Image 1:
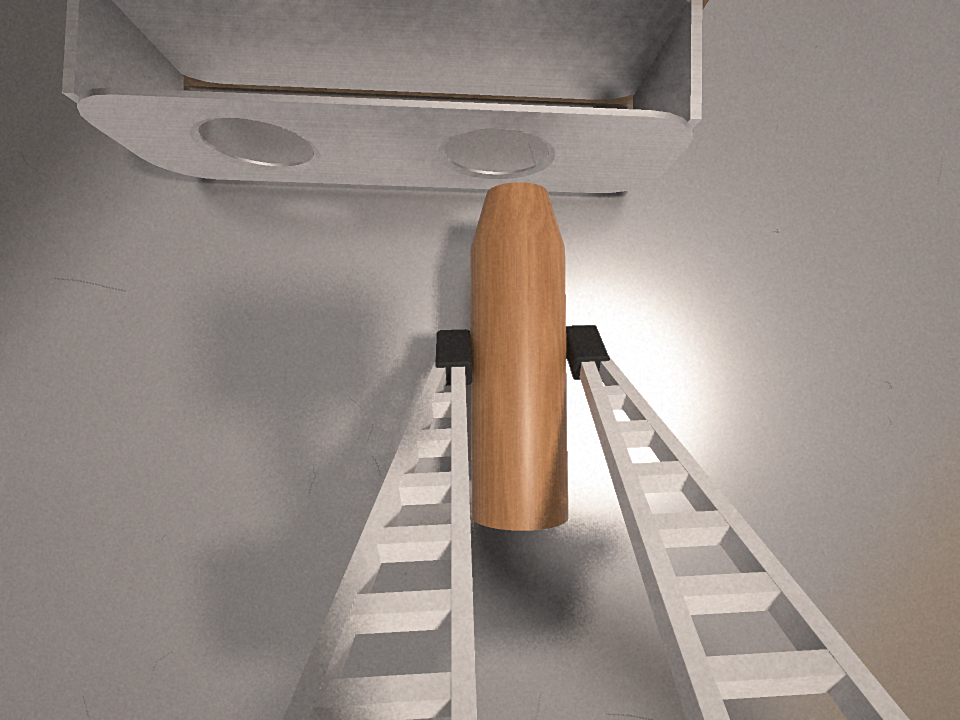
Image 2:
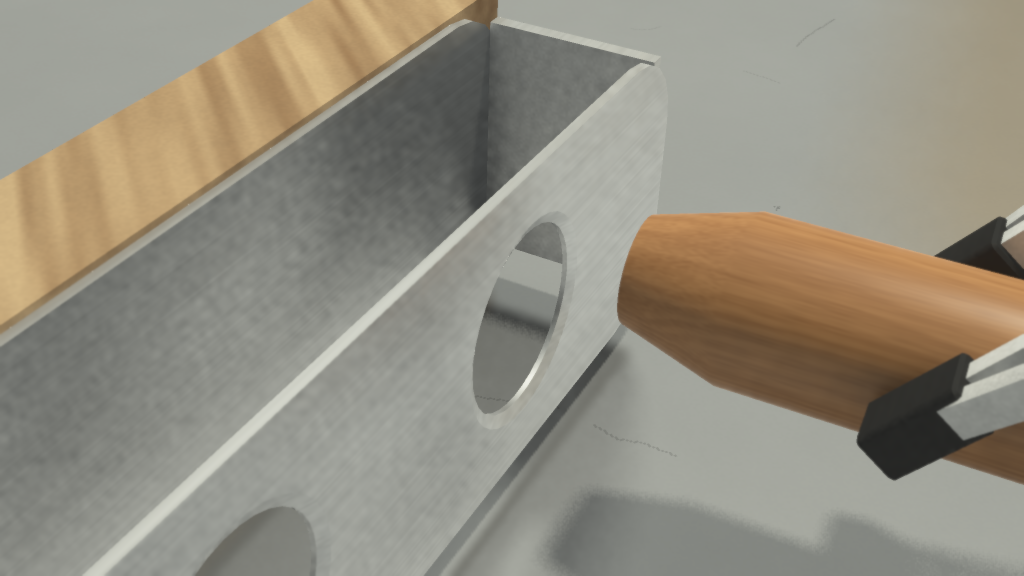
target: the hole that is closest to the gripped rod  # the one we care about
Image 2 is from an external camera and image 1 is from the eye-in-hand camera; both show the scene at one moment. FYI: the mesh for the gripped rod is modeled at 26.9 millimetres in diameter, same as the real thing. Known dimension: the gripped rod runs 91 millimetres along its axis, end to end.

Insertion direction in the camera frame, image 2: [-0.88, -0.29, 0.37]
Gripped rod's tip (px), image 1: [516, 193]
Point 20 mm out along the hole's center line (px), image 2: [642, 360]
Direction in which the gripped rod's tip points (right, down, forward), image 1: [-0.01, -1.00, 0.04]
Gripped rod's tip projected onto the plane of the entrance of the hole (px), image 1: [518, 139]
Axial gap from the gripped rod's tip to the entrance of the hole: 15.9 mm

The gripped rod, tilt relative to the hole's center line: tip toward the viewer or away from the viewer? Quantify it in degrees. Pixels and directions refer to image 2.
1° toward

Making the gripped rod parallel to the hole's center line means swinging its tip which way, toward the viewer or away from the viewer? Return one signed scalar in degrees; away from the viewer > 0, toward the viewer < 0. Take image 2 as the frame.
1
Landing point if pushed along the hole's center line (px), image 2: [546, 240]
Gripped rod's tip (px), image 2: [639, 269]
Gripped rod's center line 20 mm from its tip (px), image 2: [765, 306]
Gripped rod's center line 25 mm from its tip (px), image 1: [517, 280]
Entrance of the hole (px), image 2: [527, 321]
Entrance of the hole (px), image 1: [496, 156]

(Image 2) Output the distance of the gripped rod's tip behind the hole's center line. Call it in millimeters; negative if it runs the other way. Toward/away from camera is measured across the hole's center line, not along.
-3.0

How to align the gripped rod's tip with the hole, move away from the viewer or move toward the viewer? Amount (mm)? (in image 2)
3.0 mm away

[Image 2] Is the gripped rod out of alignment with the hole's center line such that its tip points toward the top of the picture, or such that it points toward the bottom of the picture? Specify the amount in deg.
1° down

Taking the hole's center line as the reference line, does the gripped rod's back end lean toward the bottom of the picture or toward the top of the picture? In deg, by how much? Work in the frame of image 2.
1° up

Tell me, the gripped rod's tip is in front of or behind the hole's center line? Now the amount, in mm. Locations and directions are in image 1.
11.8 mm in front
